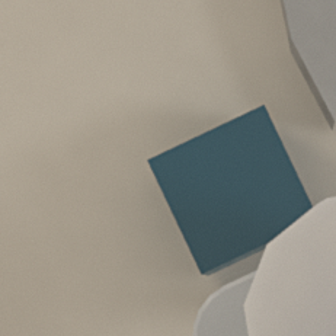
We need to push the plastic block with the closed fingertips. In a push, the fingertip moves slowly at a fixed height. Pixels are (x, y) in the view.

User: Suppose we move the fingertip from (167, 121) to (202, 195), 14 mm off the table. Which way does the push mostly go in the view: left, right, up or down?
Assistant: down

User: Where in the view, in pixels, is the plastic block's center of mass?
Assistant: (235, 194)

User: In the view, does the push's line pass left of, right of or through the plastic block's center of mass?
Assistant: Left of it

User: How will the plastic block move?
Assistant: It slides, and turns counterclockwise by about 15° (seen from above).
